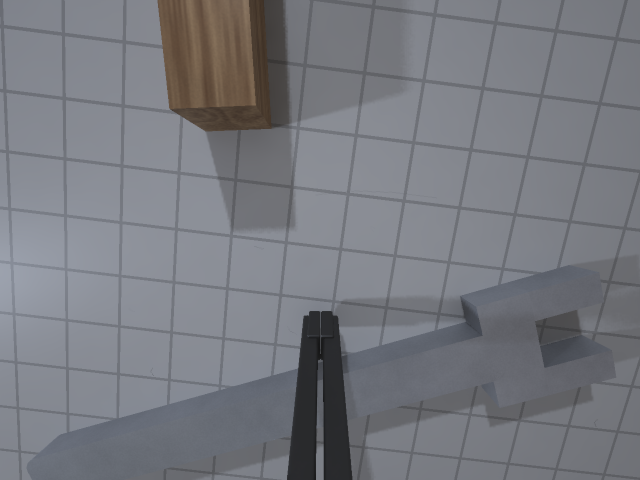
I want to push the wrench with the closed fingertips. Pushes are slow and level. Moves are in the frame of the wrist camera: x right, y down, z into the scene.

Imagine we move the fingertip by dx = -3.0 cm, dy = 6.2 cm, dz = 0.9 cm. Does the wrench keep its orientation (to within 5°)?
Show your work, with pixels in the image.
The push goes from (320, 322) to (263, 435).
In the image, it goes mostly down.
The center of mass is at (331, 390).
The push's line passes left of the center of mass.
Pushing down, left of the center of mass, turns it counterclockwise.
Answer: No

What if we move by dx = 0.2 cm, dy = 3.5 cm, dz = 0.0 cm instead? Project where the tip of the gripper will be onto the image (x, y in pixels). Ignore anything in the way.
(325, 393)

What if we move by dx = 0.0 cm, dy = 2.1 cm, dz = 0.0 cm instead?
(320, 364)
